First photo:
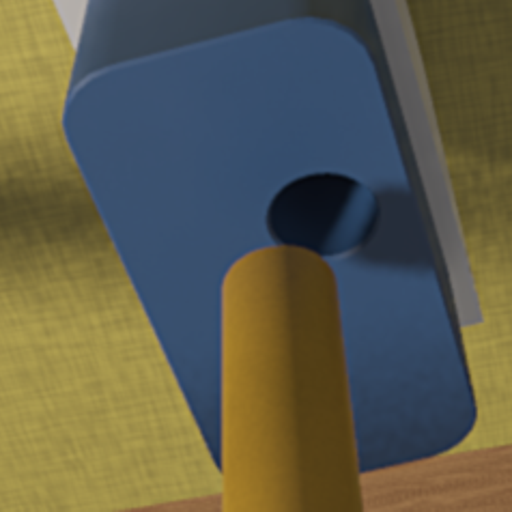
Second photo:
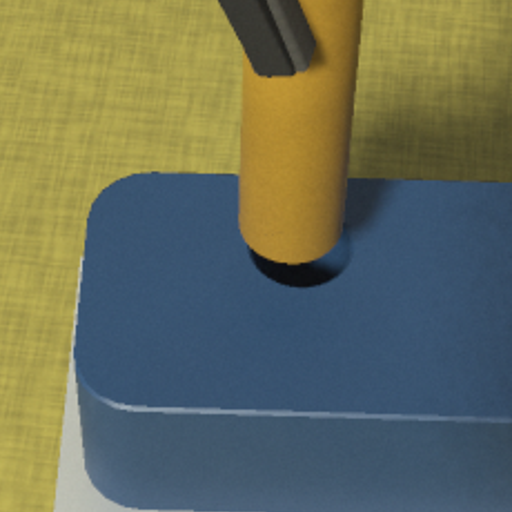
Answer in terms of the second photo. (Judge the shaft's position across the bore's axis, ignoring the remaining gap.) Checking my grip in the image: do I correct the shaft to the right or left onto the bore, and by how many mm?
Right, 2 mm
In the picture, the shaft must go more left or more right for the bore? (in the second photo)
More right
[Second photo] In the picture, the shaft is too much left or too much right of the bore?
Too much left
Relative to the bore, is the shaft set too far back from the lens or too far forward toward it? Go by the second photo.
Too far forward toward the lens, 8 mm.
